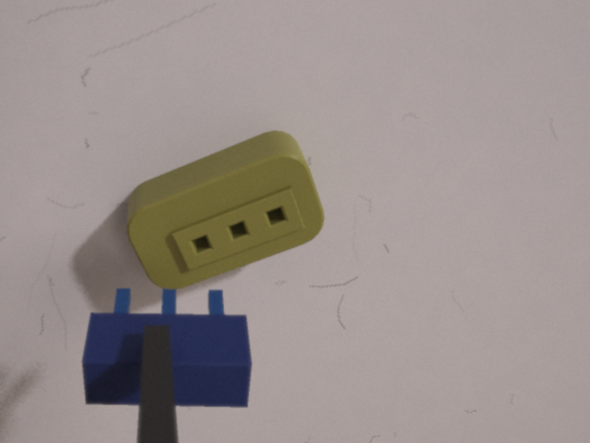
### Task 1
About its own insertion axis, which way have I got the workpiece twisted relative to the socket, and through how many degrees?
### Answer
Clockwise, through 23 degrees.
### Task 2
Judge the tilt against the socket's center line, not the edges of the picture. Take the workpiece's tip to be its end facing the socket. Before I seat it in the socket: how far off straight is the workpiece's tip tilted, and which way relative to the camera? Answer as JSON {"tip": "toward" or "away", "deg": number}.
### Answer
{"tip": "toward", "deg": 3}
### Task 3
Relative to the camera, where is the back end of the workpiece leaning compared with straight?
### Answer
Away from the camera
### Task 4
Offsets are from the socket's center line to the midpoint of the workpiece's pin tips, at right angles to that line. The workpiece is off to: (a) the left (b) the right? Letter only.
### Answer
a
